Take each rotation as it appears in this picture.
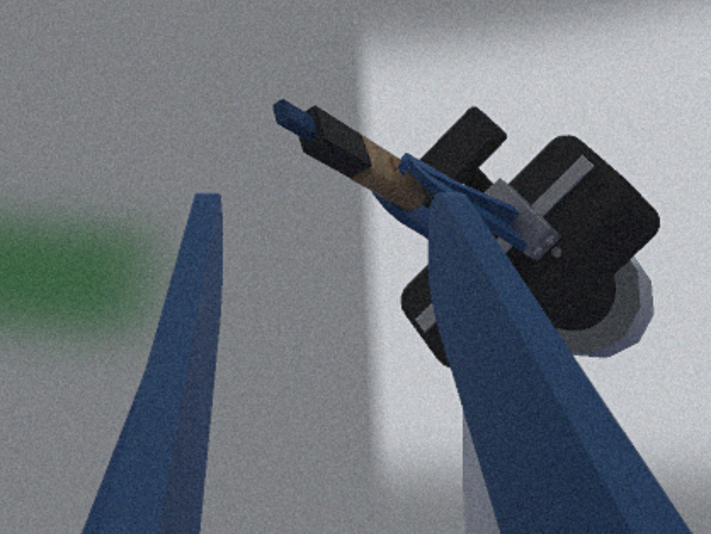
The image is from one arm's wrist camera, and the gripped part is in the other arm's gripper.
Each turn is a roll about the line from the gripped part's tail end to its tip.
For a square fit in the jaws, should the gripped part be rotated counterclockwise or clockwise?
Counterclockwise

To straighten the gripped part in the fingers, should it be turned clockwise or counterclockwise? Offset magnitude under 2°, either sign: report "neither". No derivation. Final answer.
Counterclockwise
